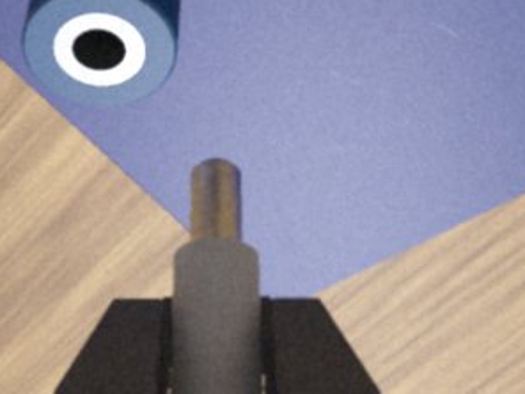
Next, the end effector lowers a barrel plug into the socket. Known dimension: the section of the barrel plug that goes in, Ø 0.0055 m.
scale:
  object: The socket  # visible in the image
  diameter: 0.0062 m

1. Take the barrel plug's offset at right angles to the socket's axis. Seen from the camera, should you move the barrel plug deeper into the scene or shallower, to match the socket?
Shallower
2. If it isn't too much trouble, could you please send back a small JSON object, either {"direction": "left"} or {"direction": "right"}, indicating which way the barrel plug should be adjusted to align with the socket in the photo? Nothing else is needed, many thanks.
{"direction": "left"}
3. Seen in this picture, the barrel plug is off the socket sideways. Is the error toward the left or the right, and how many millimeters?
Toward the right, 13.8 mm
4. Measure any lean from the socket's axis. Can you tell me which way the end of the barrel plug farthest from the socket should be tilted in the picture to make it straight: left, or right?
Left
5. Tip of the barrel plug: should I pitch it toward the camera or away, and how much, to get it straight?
Away, 13°
